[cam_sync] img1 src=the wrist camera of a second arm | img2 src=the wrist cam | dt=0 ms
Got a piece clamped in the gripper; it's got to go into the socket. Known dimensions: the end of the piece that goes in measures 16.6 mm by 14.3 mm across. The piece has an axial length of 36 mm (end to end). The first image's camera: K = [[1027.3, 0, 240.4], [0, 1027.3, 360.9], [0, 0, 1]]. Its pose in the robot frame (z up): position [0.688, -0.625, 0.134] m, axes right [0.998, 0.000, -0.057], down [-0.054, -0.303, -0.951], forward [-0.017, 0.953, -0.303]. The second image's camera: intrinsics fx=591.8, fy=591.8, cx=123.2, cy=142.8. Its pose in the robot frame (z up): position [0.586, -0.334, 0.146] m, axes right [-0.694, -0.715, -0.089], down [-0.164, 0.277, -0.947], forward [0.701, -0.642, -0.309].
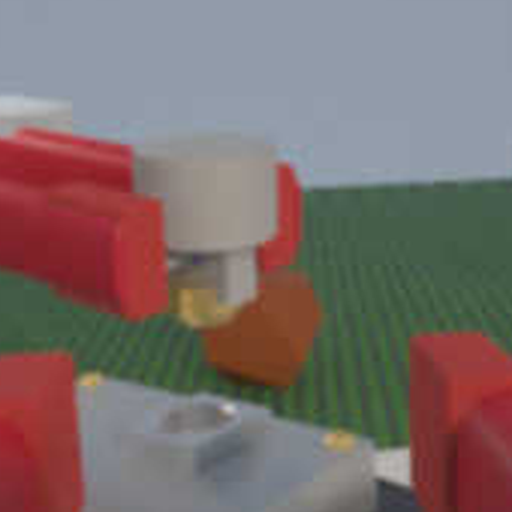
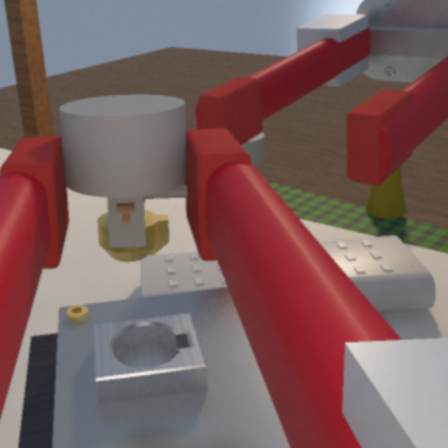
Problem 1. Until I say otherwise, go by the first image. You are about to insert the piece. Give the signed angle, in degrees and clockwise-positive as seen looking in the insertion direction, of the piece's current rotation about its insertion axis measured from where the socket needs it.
+5°

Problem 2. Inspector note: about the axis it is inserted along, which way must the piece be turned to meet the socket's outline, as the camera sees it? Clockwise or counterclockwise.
counterclockwise
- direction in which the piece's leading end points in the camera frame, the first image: [0.02, 0.92, 0.39]

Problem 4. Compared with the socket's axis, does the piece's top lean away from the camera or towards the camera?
towards

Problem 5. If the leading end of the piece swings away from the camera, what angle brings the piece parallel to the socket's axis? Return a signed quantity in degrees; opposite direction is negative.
-5

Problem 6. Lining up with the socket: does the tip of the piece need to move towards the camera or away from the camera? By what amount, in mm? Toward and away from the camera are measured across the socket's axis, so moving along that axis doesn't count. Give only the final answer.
away, 1.6 mm

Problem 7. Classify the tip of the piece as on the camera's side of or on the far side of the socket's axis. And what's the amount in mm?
camera's side, 1.6 mm

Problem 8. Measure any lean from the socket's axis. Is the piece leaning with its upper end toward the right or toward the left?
Its upper end is leaning toward the right.

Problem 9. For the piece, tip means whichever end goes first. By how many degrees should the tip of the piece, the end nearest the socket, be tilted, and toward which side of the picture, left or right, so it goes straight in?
2° to the right
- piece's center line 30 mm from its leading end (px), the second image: [123, 130]
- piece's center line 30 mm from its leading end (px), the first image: [205, 176]
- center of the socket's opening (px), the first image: [197, 417]
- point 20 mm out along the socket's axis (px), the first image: [190, 328]
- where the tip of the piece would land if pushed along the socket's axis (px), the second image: [137, 333]
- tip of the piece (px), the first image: [210, 319]
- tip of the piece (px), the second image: [129, 254]
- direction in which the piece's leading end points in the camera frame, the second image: [0.05, 0.97, 0.23]
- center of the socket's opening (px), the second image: [146, 343]

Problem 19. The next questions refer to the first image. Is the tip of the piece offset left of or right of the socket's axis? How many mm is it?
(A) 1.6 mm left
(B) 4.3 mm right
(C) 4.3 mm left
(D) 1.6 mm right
B

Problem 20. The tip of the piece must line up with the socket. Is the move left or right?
left
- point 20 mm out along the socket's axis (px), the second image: [139, 270]
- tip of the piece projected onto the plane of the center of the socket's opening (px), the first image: [217, 418]
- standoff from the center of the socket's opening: 22.1 mm
